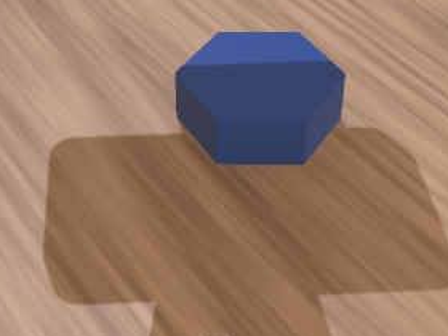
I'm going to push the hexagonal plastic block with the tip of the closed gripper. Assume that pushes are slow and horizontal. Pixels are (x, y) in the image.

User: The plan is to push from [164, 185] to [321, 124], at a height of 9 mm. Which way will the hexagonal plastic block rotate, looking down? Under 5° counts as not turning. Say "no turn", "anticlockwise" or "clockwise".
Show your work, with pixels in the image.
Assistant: In the image, it goes mostly right.
The center of mass is at [259, 95]. Projected to the push's height, it's at [259, 88].
The push's line passes below the center of mass.
Pushing right, below the center of mass, turns it counterclockwise.
Answer: anticlockwise
